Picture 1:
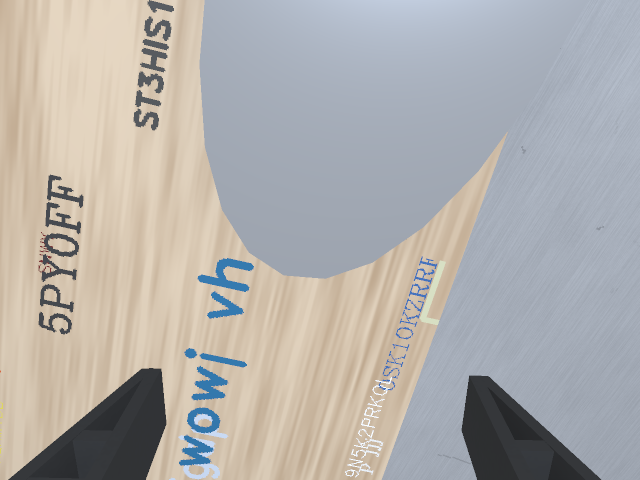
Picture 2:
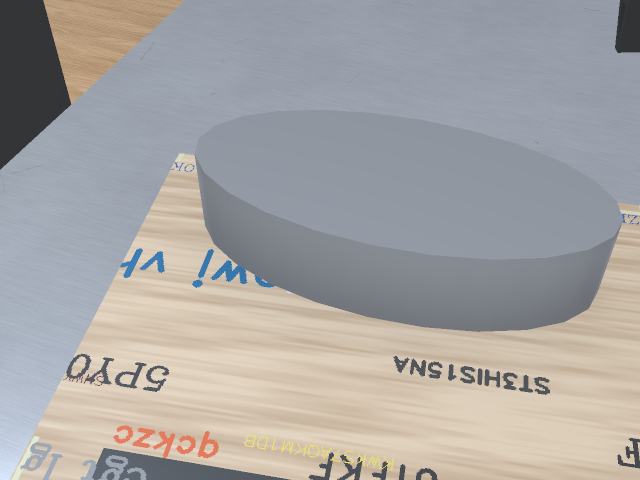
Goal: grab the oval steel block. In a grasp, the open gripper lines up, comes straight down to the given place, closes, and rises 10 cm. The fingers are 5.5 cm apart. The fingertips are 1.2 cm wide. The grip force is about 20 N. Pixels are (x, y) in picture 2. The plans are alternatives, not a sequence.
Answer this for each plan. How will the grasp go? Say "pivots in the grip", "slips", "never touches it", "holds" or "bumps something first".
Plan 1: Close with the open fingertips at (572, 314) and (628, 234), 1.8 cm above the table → slips
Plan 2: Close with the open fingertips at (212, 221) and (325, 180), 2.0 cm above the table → bumps something first
